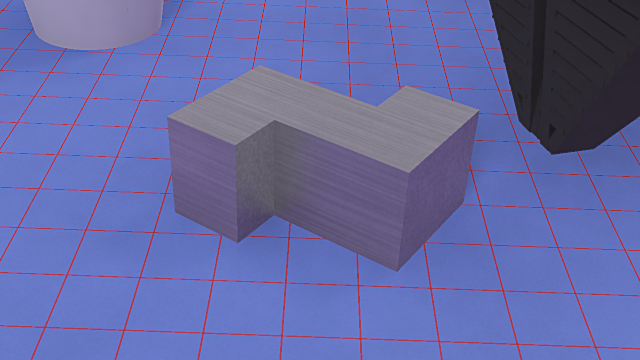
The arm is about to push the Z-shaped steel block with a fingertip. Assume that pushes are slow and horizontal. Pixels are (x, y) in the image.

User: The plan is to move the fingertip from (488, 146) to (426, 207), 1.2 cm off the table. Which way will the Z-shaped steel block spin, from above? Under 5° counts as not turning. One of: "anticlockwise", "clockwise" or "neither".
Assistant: clockwise
